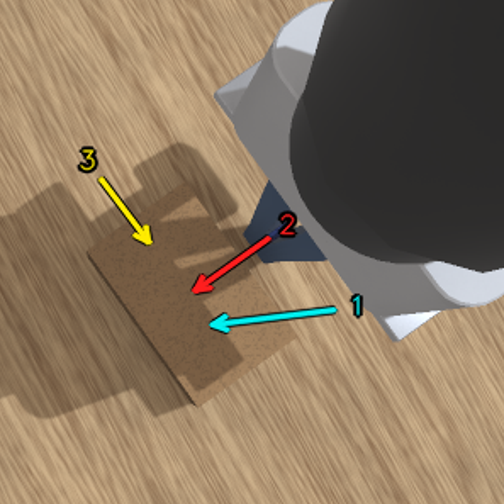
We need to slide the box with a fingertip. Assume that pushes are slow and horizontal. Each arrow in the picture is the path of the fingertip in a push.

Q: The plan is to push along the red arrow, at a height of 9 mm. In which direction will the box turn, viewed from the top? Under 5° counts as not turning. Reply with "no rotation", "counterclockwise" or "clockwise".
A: no rotation

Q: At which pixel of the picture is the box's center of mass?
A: (188, 295)

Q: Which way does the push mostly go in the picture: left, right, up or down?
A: left

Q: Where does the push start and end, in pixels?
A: From (268, 238) to (195, 290)
